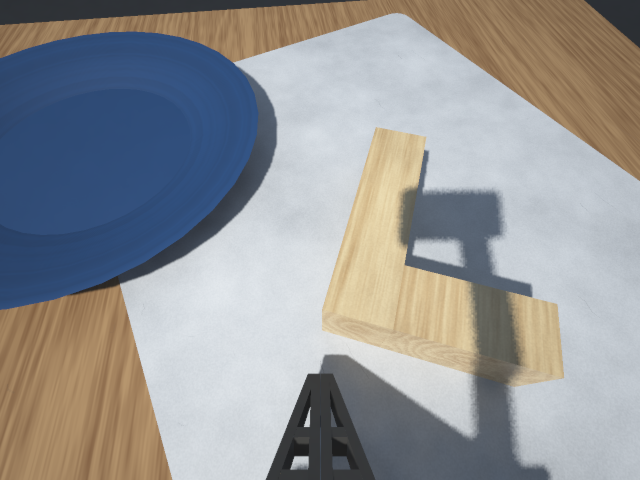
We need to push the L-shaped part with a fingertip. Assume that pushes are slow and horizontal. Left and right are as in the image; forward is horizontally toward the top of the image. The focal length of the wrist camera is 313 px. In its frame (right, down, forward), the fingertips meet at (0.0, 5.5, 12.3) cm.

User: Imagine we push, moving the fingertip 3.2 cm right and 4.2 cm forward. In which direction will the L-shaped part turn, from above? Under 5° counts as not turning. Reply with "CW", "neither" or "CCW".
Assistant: neither

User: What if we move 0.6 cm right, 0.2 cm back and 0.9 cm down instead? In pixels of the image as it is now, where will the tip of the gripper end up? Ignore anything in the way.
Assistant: (336, 389)
